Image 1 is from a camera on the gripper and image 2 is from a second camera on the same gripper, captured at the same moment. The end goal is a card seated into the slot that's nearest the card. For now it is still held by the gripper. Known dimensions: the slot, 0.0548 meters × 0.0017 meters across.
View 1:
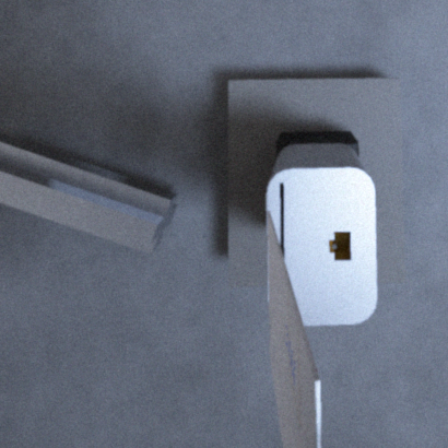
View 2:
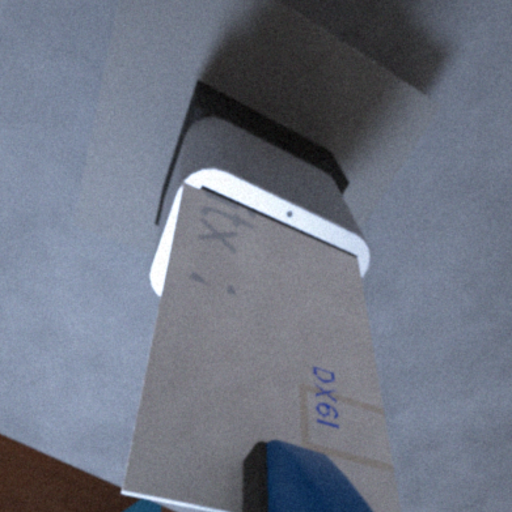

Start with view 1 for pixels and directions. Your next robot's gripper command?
Swing the card's rear end 11 degrees left and 2 degrees away from the camera, pivoting on its tip. Shift the card 3 mm right and 7 mm toward the camera. Then push it straight in.
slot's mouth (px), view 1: [282, 247]
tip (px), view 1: [269, 280]
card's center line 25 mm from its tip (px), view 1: [277, 321]
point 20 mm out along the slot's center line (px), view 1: [278, 271]
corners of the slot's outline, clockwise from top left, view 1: [279, 184], [283, 184], [284, 311], [280, 312]
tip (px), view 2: [276, 223]
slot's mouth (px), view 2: [283, 224]
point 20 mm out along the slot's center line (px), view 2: [291, 255]
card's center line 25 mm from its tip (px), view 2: [277, 284]
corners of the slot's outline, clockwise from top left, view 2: [203, 185], [356, 255], [353, 259], [201, 190]
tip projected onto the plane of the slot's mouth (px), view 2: [271, 203]
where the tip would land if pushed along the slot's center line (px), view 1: [272, 263]
